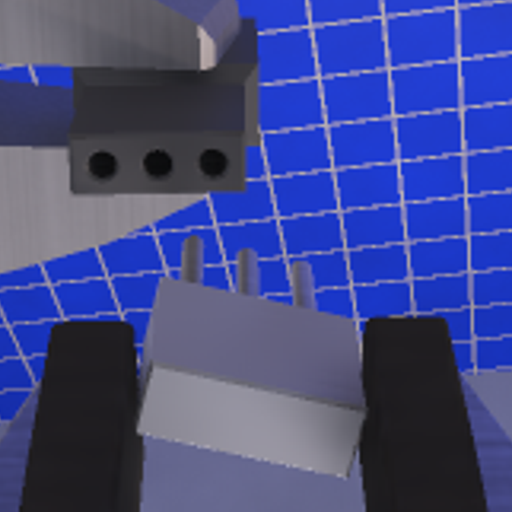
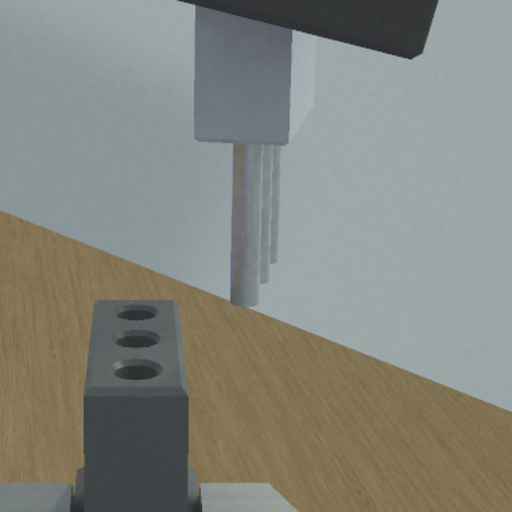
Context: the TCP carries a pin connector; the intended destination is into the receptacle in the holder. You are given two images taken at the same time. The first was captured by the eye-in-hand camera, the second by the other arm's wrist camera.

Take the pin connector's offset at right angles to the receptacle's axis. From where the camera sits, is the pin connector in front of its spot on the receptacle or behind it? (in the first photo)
behind
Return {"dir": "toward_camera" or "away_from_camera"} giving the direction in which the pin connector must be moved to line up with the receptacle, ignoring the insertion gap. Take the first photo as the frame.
{"dir": "toward_camera"}
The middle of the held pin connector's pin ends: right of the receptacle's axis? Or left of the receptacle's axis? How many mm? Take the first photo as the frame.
Right, 8.8 mm
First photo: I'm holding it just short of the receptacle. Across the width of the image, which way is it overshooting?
To the right.
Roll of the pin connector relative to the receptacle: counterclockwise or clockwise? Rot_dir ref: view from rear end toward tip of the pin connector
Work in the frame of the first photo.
Clockwise
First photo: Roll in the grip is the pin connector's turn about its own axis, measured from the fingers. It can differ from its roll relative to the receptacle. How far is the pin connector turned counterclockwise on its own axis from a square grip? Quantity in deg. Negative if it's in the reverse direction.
-15
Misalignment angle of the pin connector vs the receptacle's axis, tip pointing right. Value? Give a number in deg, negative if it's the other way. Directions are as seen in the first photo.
0
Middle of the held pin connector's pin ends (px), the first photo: (247, 257)
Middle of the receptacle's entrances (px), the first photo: (157, 165)
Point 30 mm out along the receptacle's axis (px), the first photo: (127, 356)
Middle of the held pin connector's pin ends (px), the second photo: (255, 279)
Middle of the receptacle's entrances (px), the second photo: (136, 338)
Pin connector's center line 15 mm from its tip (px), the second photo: (260, 74)
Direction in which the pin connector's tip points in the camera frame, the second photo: [0.00, 0.98, 0.21]
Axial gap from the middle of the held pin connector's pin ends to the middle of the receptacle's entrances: 1.4 mm
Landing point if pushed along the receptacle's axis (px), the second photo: (255, 298)
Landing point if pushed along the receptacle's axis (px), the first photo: (247, 250)
